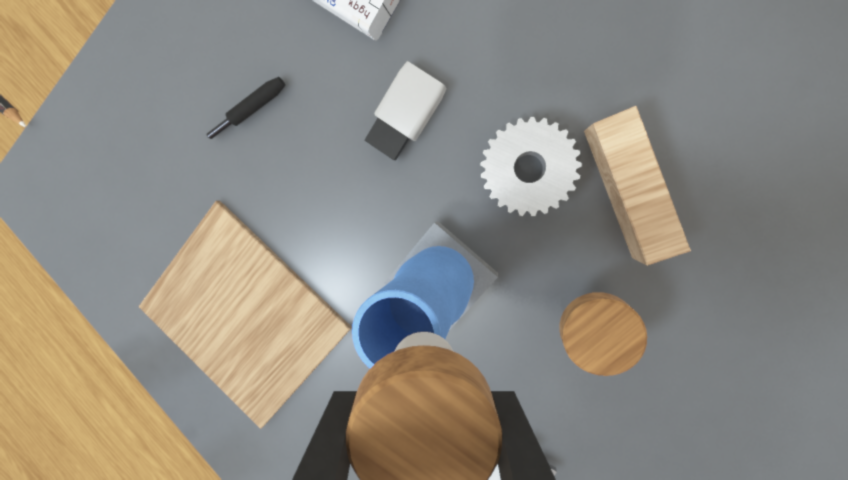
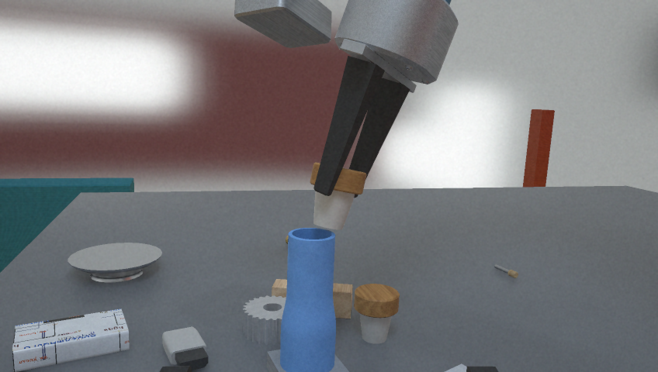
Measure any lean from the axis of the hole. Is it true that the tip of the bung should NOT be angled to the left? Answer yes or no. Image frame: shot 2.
yes
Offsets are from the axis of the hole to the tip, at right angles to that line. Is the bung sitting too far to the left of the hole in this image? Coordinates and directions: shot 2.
No
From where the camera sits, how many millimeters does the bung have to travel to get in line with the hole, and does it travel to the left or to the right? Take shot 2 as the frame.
10.0 mm, to the left
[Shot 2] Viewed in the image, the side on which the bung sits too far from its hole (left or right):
Right
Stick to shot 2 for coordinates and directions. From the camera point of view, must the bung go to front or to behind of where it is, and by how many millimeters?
To front, 5.9 mm
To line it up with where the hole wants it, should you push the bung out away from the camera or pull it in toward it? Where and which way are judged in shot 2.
Pull in
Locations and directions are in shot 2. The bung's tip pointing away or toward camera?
toward
